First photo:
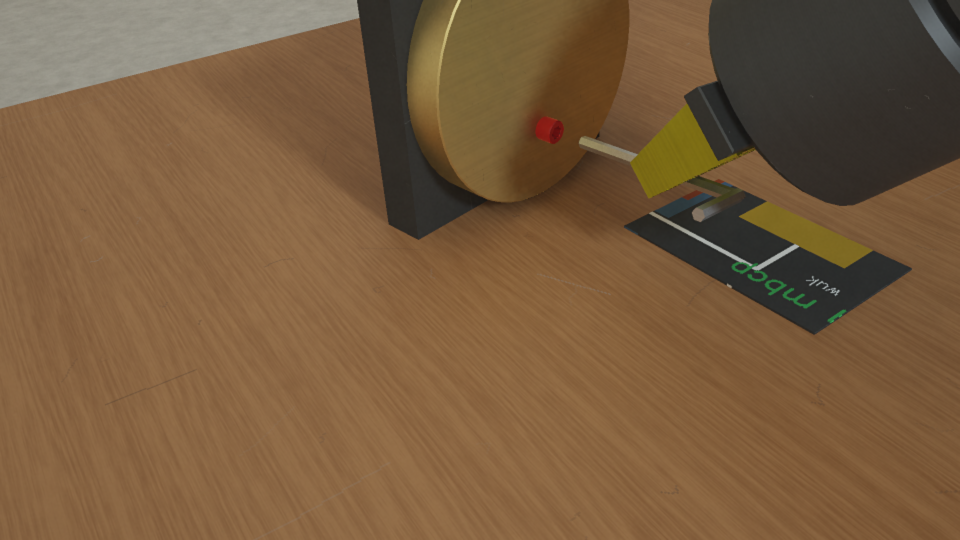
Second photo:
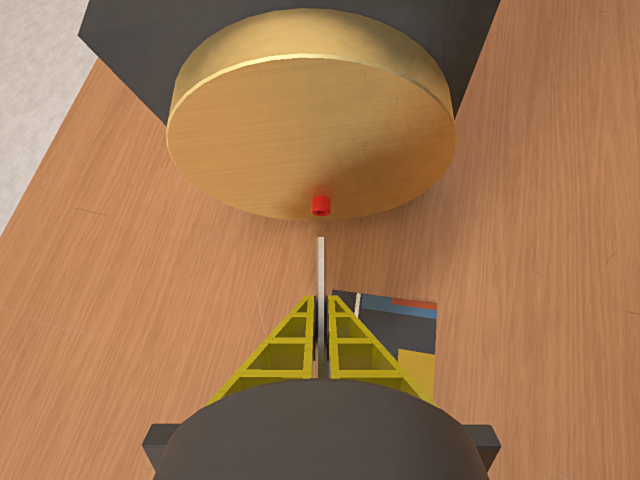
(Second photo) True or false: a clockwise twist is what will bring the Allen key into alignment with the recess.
False
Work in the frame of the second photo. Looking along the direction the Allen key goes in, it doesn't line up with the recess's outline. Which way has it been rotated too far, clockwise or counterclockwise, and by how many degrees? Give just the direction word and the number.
clockwise 9.2
